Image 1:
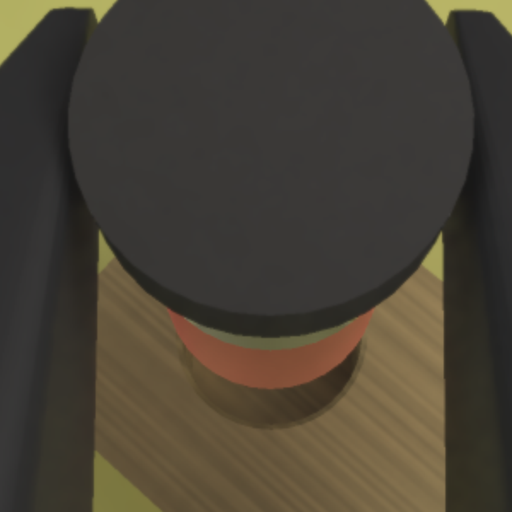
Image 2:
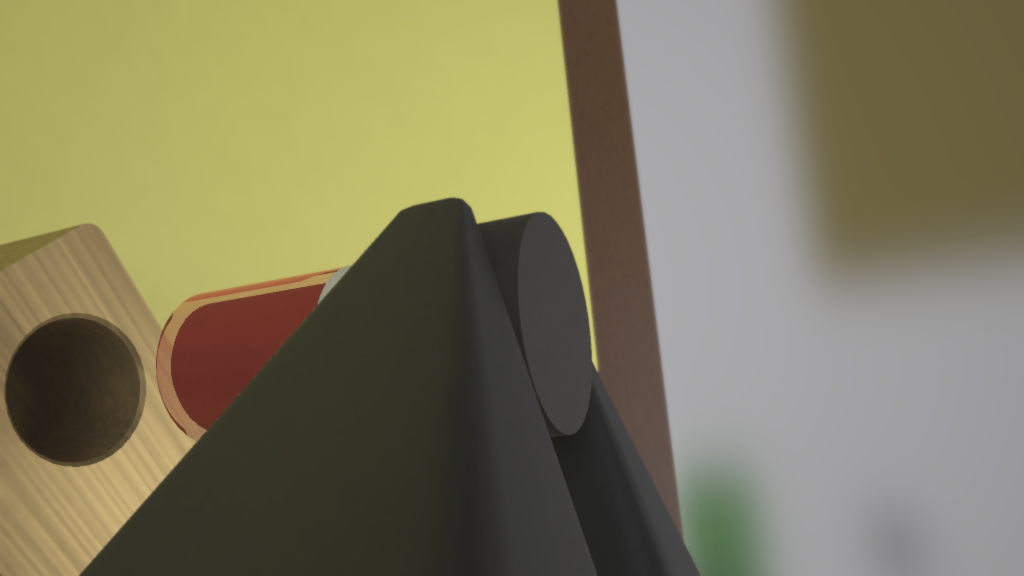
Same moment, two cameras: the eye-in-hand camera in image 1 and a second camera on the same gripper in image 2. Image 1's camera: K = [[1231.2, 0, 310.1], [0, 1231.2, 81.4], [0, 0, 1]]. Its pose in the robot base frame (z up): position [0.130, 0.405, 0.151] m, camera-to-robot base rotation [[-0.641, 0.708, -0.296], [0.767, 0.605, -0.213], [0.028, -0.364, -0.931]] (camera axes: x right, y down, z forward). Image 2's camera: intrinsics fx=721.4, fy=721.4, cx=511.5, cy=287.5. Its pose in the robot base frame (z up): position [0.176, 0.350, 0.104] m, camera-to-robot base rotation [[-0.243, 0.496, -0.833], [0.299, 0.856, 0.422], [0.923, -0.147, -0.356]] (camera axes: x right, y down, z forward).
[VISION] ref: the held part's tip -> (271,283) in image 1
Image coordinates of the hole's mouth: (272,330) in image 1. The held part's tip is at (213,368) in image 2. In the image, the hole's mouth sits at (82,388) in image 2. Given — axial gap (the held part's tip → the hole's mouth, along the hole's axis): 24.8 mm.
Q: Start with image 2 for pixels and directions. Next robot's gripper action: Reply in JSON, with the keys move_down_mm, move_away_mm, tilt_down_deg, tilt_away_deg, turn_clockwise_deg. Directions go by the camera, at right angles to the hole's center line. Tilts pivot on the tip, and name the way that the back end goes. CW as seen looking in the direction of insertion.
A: {"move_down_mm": 0.3, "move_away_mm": 0.0, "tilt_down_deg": 0, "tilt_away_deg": 0, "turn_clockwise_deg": 0}
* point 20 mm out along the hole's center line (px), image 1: (271,295)
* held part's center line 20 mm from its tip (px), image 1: (271,232)
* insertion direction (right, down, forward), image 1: [-0.03, 0.36, 0.93]
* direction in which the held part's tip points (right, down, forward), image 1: [-0.03, 0.36, 0.93]
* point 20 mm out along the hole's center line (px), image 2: (186,374)
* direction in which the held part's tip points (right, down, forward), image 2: [-0.92, 0.14, 0.35]
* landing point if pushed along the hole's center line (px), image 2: (82,386)
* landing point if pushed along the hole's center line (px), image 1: (271,328)
